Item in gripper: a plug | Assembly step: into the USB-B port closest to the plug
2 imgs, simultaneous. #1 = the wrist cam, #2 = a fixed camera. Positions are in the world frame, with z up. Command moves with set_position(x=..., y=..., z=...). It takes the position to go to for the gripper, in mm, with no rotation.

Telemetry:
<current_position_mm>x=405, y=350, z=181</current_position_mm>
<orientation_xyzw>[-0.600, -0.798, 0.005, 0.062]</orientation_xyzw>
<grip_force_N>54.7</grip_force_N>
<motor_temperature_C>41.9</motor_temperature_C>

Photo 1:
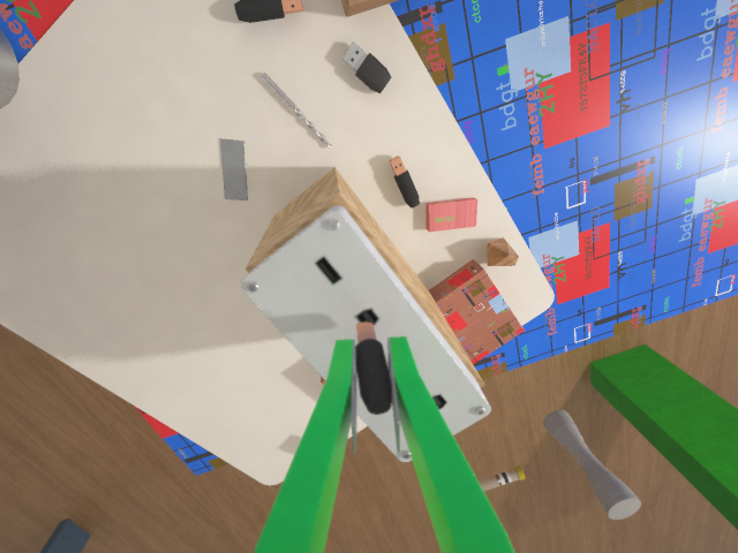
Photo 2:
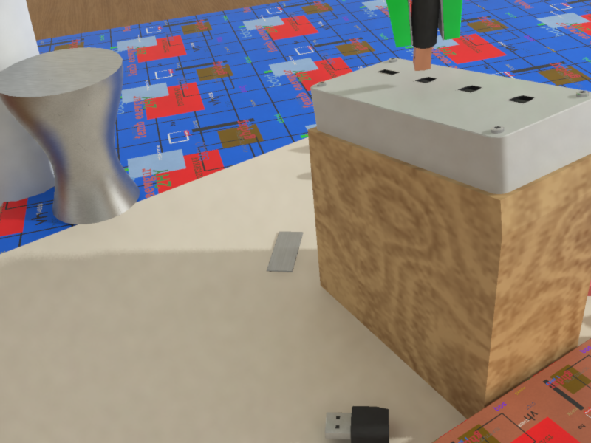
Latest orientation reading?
[-0.600, -0.798, 0.005, 0.062]
